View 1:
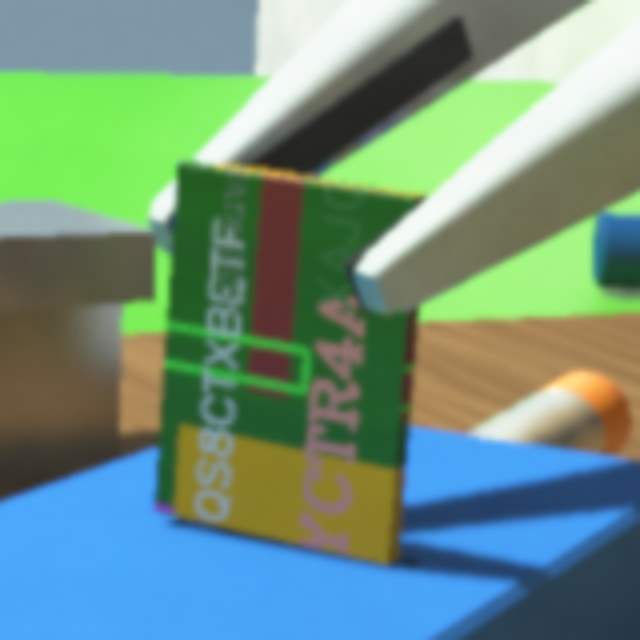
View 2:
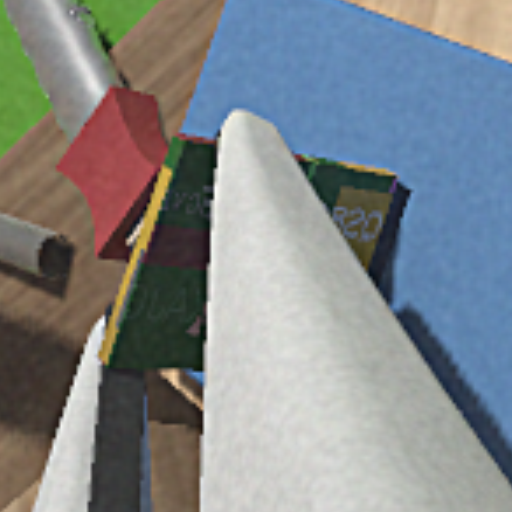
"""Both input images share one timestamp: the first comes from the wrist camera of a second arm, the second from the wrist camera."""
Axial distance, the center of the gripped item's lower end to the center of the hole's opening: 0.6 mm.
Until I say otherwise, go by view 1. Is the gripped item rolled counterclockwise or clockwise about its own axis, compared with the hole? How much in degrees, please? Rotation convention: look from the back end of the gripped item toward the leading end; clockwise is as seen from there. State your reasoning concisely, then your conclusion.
Across its leading end, its midline runs from (160, 509) to (393, 564)
Matched to the hole, that would run from (157, 510) to (395, 563)
So it's rolled about 2° clockwise
Answer: 2° clockwise
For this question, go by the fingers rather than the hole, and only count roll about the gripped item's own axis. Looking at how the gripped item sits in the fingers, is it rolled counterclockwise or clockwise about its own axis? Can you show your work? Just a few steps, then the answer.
Across its leading end, its midline runs from (160, 509) to (393, 564)
Square in the fingers, that would run from (189, 502) to (364, 573)
So it's rolled about 19° counterclockwise
Answer: Counterclockwise
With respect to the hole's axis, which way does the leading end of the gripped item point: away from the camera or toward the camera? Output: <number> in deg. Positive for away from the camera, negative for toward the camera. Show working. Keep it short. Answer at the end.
If it were straight, the gripped item would be seen about 74° from end-on
It's seen about 73° from end-on
Its back end leans 74 - 73 = 1° toward the camera, so its leading end points away from the camera
Answer: 1
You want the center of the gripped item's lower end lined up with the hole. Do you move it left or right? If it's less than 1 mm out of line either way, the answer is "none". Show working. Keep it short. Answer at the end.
Leading end at (273, 536), hole at (293, 541)
Gap along the axis ≈ 0.6 mm
Pushed straight in, it lands at (273, 543)
Its miss has a component of 20.3 px left
Scale that way ≈ 11.35 px/mm
Offset = 20.3 / 11.35 = 1.8 mm
Answer: Right
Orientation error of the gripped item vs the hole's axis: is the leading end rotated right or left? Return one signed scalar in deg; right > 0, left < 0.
-2
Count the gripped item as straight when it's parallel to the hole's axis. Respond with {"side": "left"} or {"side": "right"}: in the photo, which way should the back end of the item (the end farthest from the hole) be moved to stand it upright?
{"side": "left"}
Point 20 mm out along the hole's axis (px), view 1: (302, 319)
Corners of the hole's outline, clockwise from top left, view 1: (165, 523), (182, 516), (426, 560), (412, 568)
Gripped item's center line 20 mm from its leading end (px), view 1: (289, 314)
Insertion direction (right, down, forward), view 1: [-0.05, 0.99, 0.12]
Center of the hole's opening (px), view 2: (367, 288)
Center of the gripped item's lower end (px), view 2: (359, 272)
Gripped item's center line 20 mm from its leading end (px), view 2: (229, 258)
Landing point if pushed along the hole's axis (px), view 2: (363, 272)
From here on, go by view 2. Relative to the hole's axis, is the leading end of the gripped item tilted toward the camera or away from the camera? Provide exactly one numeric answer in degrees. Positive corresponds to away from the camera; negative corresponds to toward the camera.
-1
